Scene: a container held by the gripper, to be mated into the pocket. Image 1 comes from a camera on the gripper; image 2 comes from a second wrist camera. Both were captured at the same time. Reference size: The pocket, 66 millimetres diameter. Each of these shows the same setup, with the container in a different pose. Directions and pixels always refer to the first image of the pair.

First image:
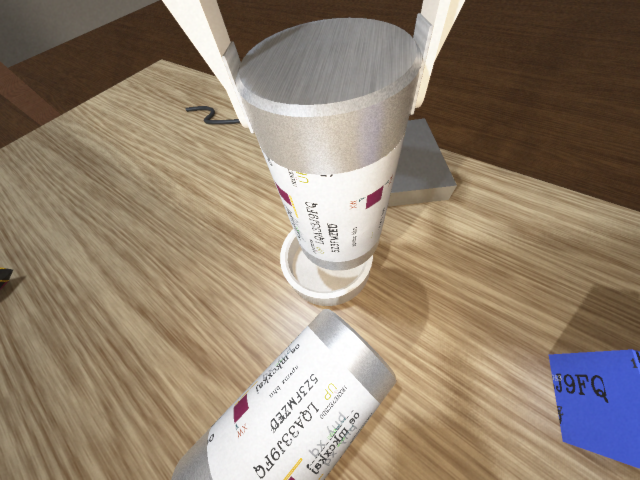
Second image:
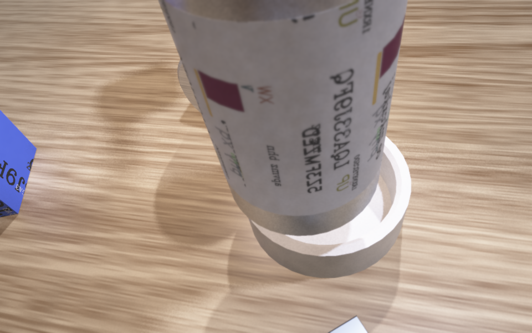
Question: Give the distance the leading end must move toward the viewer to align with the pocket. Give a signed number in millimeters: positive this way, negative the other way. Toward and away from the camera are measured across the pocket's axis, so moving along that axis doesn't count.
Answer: 3.8
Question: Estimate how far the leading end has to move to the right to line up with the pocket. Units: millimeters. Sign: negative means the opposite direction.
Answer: -12.3
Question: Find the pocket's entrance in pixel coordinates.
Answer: (325, 252)
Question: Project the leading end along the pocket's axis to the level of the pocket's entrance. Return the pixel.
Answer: (339, 246)

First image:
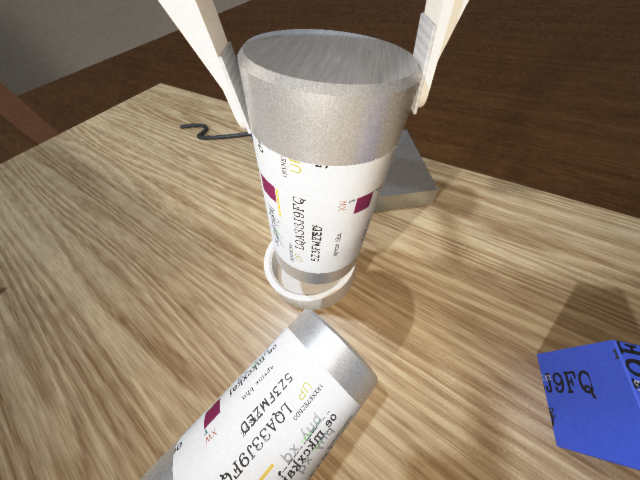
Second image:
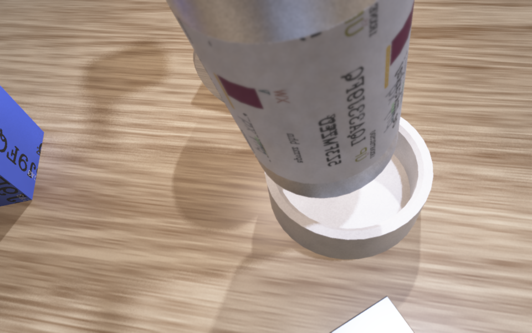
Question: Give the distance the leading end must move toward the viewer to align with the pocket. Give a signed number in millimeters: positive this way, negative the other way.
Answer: -8.1
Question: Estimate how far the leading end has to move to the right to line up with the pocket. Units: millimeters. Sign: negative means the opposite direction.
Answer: -7.2
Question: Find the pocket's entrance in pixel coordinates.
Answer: (309, 255)
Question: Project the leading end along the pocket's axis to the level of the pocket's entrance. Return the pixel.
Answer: (320, 261)

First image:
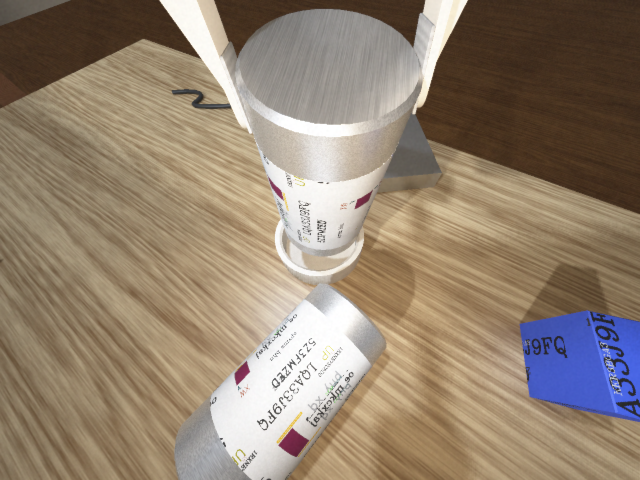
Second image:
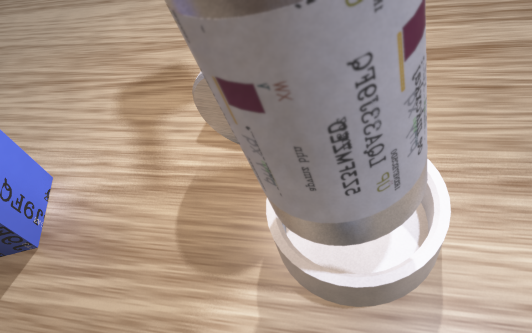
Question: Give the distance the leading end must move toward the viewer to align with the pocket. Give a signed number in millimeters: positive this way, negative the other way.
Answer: 0.1
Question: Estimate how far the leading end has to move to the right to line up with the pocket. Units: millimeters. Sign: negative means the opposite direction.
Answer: -3.9
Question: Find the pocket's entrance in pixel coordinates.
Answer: (319, 233)
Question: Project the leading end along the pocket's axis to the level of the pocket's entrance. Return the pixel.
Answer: (323, 233)

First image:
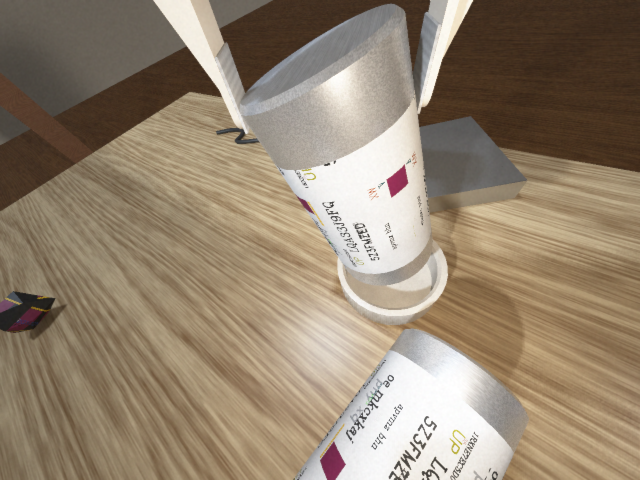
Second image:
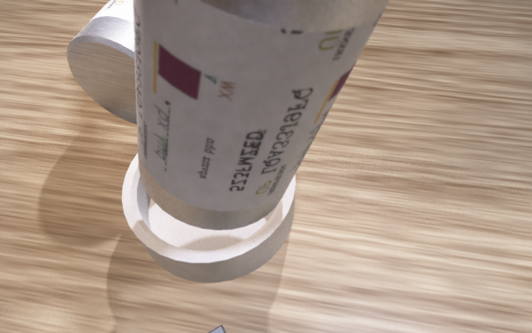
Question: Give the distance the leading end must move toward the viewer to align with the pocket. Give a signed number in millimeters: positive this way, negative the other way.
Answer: 3.5
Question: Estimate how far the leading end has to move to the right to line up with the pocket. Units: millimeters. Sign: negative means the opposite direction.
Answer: 4.9
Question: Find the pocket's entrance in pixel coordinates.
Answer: (389, 263)
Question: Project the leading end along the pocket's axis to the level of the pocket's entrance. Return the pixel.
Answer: (383, 258)

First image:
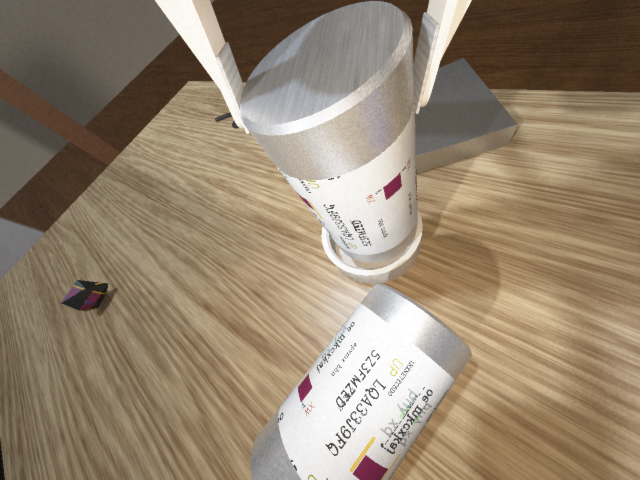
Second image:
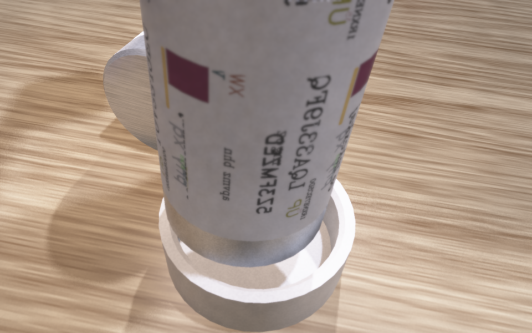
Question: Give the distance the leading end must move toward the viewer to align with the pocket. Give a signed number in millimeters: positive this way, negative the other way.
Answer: -2.7
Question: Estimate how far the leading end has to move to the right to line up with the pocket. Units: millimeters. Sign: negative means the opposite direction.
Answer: -4.4
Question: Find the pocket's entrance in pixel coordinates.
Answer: (368, 227)
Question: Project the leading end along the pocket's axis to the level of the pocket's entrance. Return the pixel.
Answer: (374, 228)
